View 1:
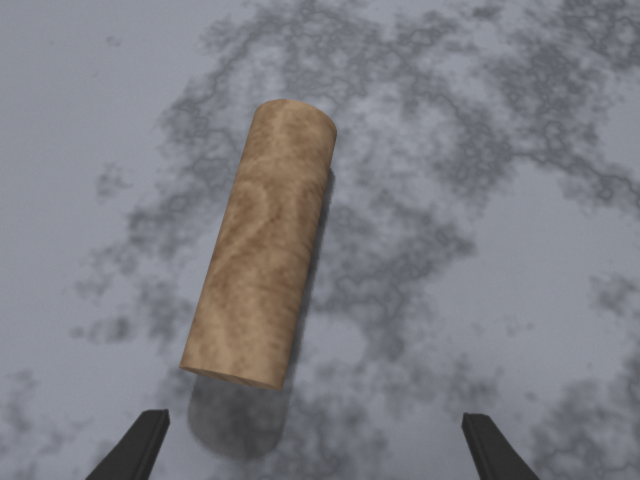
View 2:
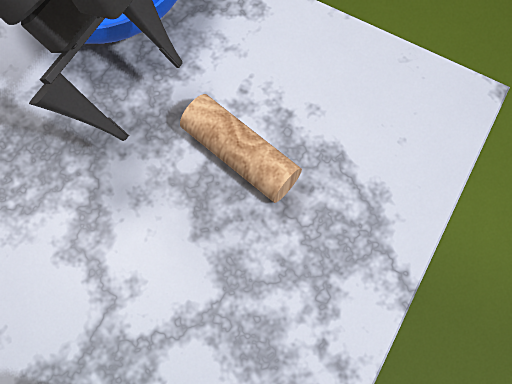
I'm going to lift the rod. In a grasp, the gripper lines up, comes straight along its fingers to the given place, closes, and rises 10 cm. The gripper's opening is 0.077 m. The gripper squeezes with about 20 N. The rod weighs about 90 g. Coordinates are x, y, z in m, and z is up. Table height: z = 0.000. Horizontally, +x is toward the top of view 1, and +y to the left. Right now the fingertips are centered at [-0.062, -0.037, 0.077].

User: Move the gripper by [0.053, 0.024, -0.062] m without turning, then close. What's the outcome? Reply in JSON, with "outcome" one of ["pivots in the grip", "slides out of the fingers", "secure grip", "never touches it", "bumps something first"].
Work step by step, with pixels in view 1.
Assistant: Open fingertips: [169, 288] and [350, 291]
Their height above the table: 0.014 m
Way in: clear.
The fingers overlap it by 0.039 m from their tips.
Width at the pads: 0.041 m
Once gripped, the pads press on it about 10° from head-on.
Weight: about 90 g
Center of mass: [266, 239]
The pads can hold that.
Answer: {"outcome": "secure grip"}
